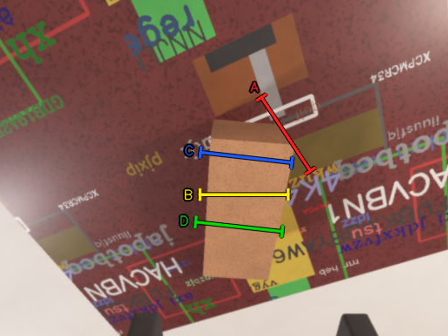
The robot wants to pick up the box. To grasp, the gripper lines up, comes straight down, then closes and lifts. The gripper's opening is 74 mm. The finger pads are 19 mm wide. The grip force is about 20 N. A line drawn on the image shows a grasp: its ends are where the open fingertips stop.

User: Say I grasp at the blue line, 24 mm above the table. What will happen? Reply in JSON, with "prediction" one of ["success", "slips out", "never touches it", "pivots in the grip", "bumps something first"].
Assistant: {"prediction": "success"}
